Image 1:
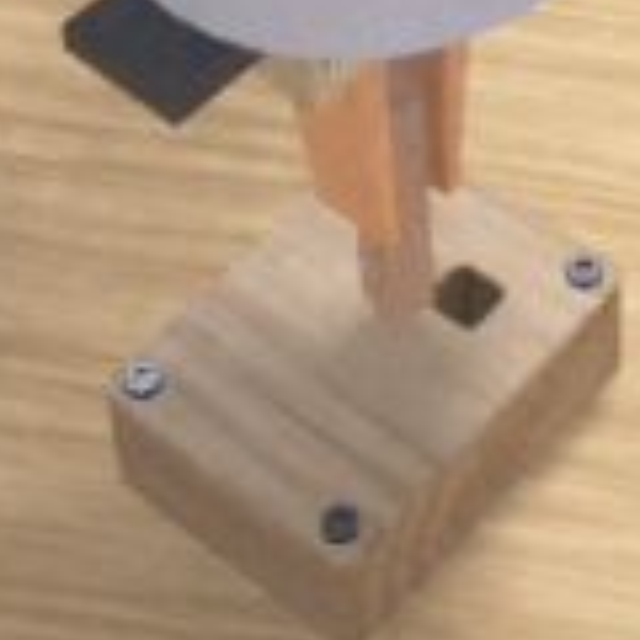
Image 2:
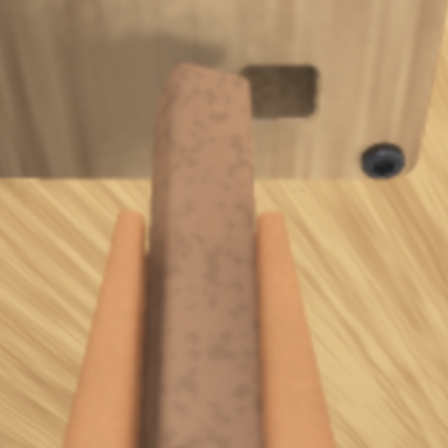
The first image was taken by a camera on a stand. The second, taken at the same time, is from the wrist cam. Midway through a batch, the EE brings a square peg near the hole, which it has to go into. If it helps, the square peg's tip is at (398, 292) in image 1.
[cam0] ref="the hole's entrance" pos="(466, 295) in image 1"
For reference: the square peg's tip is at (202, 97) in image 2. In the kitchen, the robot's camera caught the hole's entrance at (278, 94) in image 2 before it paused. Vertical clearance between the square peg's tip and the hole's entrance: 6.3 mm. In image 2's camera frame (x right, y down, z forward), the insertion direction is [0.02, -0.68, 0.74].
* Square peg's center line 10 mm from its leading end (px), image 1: (395, 252)
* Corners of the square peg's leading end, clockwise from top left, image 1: (357, 284), (410, 258), (440, 299), (386, 326)
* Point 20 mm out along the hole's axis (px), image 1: (462, 218)
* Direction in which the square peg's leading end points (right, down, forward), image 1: [0.00, 0.77, 0.64]
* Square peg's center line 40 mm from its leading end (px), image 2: (199, 395)
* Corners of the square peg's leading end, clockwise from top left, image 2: (175, 59), (253, 79), (226, 133), (152, 115)
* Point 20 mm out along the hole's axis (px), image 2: (283, 217)
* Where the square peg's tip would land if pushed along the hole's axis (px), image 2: (203, 62)
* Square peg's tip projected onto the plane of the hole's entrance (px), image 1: (400, 315)
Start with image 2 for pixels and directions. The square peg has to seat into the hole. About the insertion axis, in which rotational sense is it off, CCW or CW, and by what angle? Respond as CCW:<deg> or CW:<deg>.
CW:20
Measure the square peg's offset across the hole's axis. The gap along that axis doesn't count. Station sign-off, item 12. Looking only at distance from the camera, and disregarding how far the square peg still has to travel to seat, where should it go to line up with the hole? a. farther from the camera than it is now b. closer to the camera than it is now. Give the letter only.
a
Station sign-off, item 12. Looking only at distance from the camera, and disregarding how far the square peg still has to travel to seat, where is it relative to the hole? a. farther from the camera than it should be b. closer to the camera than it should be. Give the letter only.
b
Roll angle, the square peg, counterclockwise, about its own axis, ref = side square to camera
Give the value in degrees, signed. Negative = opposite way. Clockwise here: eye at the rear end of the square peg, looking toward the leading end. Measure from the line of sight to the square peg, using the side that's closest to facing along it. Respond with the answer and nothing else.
-18
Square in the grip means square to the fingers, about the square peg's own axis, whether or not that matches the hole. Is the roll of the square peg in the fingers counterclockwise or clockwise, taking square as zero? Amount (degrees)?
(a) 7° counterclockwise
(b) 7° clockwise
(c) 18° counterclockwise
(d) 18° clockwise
d
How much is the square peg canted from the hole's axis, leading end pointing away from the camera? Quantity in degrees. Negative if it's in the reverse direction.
+1
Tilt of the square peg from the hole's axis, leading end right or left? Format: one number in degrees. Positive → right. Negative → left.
-1
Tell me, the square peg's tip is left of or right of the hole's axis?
Left
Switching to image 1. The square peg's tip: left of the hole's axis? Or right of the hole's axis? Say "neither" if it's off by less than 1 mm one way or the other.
Left
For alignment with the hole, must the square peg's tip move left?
No
